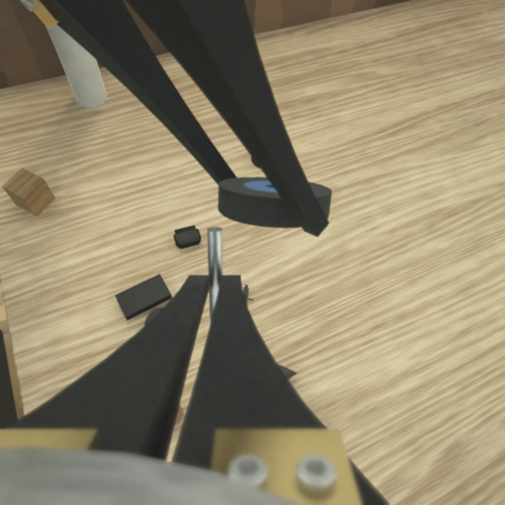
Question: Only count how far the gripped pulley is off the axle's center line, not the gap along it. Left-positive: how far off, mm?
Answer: -21 mm
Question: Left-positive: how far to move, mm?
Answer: 21 mm
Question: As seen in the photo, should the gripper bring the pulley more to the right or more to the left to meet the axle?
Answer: It should bring it more to the left.
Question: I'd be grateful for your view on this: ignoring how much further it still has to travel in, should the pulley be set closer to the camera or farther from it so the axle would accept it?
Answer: closer
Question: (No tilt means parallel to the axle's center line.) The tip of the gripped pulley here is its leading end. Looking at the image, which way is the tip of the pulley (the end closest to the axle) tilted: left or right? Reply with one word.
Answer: left
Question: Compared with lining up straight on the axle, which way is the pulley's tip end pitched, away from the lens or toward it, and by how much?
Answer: Toward the lens, 2°
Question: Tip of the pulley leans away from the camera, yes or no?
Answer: No
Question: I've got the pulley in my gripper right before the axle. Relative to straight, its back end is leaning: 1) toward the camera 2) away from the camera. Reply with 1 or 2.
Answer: 2
